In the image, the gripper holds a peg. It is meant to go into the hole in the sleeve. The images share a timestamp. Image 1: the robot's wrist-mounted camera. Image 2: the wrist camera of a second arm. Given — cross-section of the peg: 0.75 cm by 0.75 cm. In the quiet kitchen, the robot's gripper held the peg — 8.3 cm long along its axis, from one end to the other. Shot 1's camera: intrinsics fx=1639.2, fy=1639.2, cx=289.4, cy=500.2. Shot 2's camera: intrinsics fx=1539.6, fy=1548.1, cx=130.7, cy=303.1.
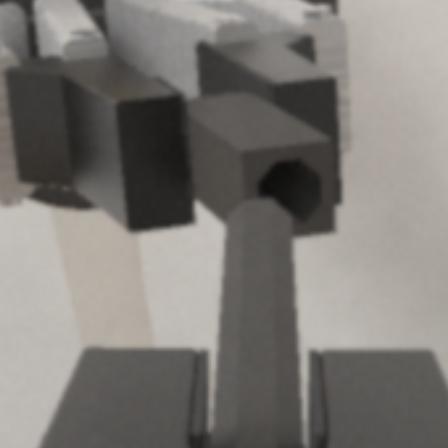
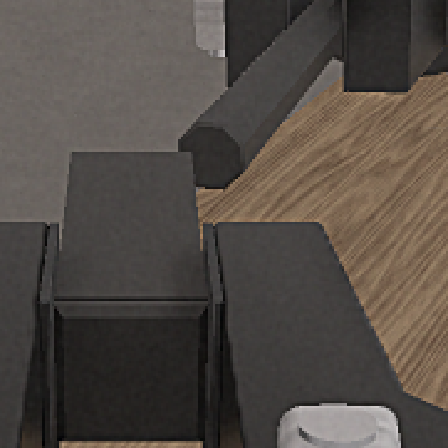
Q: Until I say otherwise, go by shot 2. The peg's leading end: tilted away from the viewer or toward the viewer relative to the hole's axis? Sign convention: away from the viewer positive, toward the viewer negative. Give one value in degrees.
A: -3
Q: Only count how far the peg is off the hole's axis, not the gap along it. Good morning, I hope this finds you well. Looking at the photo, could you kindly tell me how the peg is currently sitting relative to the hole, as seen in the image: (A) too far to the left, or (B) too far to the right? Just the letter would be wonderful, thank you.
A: B
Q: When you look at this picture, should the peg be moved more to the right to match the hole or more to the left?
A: left
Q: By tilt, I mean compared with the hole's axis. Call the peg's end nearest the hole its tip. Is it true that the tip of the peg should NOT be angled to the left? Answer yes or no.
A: yes
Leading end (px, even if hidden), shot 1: (259, 230)
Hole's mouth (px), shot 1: (289, 192)
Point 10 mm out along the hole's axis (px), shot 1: (314, 210)
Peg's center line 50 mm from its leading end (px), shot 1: (258, 395)
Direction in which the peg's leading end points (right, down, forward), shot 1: [-0.02, -0.44, 0.90]
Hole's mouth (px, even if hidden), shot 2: (131, 208)
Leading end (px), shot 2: (210, 157)
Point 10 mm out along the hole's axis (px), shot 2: (131, 176)
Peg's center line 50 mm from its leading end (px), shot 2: (297, 57)
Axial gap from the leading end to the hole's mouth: 16 mm
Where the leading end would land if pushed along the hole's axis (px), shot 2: (217, 207)
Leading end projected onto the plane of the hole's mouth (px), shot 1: (223, 200)
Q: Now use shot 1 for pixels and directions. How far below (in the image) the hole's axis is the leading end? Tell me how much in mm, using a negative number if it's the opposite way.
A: 0
